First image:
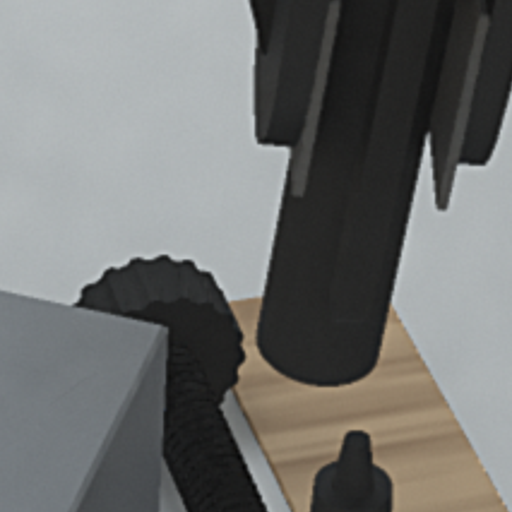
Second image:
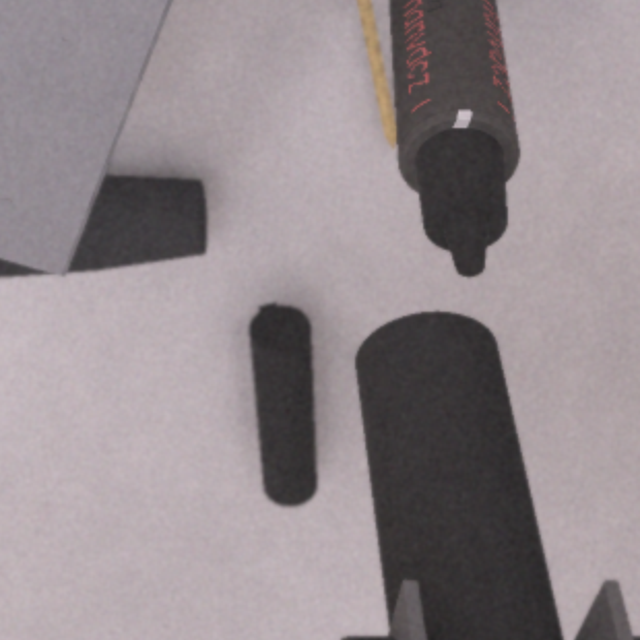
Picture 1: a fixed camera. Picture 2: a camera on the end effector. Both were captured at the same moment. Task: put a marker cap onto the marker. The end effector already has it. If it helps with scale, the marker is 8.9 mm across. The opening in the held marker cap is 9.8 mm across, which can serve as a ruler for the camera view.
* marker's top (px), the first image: (357, 438)
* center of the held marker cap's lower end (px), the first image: (316, 346)
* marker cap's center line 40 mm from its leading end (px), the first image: (383, 21)
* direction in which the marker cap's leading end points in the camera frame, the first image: [-0.13, 0.80, 0.59]
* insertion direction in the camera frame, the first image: [-0.04, 0.83, 0.55]
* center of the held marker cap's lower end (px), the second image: (425, 354)
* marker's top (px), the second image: (470, 267)
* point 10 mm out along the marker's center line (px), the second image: (478, 346)
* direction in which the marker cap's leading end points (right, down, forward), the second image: [0.00, -0.74, 0.67]
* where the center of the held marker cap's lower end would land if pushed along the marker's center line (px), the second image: (419, 263)
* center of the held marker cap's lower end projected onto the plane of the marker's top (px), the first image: (310, 436)

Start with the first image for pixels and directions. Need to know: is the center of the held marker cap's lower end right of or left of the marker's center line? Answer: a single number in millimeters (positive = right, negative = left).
-5

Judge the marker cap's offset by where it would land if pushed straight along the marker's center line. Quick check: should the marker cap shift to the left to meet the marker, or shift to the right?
It should shift to the right.

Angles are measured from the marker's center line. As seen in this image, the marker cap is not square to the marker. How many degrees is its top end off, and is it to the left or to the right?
5.5 degrees, to the right

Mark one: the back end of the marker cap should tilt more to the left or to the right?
left

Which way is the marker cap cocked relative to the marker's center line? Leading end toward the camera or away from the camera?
away

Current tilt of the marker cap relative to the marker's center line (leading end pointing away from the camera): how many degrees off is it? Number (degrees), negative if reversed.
2.1
